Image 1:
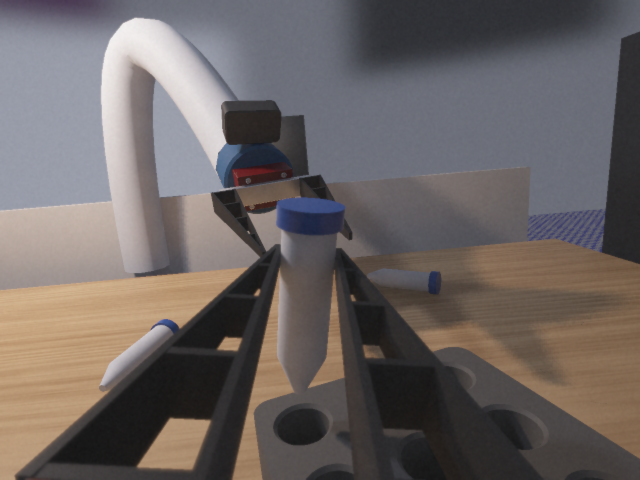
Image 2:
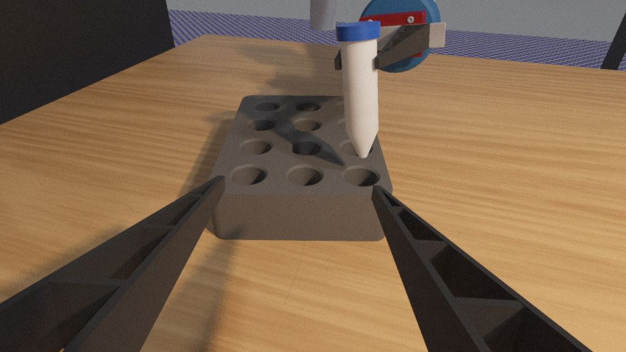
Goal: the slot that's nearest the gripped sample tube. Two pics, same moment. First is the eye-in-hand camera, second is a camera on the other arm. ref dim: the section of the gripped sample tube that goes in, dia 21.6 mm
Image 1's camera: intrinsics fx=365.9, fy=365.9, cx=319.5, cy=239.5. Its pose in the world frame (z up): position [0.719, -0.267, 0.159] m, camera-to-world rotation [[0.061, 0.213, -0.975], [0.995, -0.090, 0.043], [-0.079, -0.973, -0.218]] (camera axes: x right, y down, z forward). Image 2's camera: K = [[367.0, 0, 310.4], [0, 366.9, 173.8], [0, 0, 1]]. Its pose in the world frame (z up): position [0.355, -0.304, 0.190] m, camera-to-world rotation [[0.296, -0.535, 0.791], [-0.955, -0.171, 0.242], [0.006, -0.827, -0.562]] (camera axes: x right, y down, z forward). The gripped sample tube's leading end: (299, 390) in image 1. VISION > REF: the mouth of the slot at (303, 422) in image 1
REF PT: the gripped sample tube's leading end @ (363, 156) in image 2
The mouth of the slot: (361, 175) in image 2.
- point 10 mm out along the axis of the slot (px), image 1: (301, 403)
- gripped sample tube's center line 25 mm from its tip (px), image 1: (302, 342)
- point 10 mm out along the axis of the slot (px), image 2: (362, 163)
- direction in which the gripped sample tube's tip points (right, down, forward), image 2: [0.10, 0.89, 0.44]
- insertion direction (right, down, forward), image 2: [-0.01, 0.83, 0.56]
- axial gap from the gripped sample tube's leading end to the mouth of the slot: 1.63 cm
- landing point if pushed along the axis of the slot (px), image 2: (361, 175)
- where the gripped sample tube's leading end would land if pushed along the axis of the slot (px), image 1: (302, 421)

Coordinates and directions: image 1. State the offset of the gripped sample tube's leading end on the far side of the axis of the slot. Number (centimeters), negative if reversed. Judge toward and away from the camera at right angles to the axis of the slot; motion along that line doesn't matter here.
0.06

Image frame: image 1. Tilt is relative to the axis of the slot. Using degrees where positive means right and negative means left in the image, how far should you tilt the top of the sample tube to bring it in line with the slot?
-8°

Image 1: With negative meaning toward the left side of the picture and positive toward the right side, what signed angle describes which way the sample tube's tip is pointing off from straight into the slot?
-8°

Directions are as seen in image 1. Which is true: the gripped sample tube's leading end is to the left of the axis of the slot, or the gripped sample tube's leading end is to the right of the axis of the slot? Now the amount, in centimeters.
0.01 cm left

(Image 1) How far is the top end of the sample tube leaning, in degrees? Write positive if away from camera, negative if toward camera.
-6°

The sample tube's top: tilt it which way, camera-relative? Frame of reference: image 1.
Away from the camera.

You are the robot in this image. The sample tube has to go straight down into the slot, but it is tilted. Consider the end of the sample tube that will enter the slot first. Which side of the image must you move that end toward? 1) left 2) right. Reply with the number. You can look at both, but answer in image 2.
1
